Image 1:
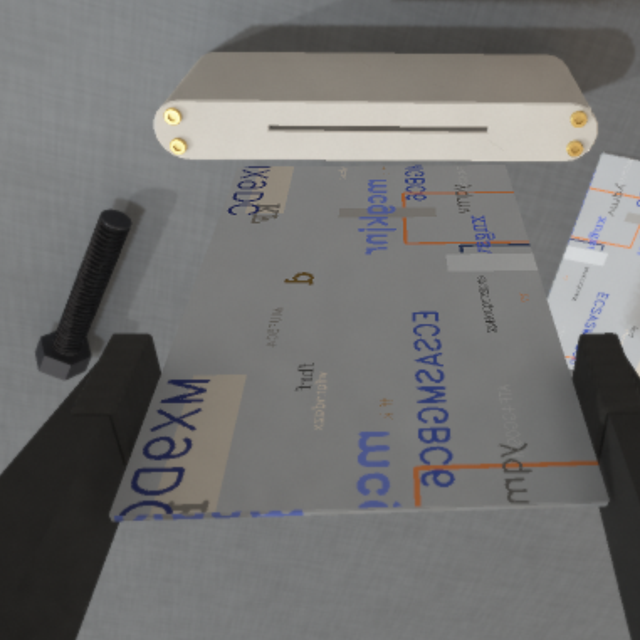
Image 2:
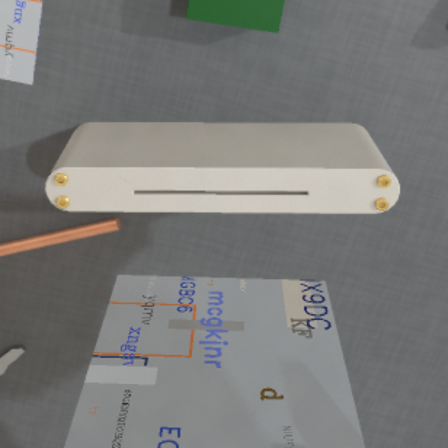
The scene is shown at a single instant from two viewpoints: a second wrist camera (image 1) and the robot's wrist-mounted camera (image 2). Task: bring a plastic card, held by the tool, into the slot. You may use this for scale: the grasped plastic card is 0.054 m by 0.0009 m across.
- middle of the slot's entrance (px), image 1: (378, 129)
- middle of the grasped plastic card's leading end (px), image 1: (372, 167)
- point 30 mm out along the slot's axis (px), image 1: (373, 181)
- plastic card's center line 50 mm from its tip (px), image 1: (368, 314)
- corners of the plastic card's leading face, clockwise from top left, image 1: (245, 166), (498, 164), (498, 168), (245, 170)
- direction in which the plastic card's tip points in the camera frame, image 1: [-0.05, -0.58, 0.82]
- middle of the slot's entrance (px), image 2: (220, 193)
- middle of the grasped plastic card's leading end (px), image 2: (220, 278)
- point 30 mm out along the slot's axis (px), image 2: (221, 243)
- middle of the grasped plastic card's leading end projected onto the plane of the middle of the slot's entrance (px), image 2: (219, 211)
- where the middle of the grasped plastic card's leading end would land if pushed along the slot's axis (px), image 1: (379, 104)
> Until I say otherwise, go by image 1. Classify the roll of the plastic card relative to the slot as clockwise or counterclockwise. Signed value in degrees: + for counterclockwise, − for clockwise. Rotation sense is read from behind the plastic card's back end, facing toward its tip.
0
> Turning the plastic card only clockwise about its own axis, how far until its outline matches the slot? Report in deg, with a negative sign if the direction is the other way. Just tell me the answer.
0
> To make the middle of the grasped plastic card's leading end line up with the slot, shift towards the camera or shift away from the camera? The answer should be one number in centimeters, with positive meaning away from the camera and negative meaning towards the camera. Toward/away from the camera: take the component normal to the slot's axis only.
0.63
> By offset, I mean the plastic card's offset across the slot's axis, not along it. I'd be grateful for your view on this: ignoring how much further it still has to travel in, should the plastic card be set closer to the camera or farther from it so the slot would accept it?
farther
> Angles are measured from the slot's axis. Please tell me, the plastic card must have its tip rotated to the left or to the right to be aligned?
To the right.
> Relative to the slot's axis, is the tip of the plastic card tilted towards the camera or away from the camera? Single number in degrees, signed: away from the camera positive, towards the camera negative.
-1
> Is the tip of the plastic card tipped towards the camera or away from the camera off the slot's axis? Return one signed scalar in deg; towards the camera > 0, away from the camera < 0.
1
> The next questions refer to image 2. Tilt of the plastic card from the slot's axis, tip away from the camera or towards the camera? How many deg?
away, 1°
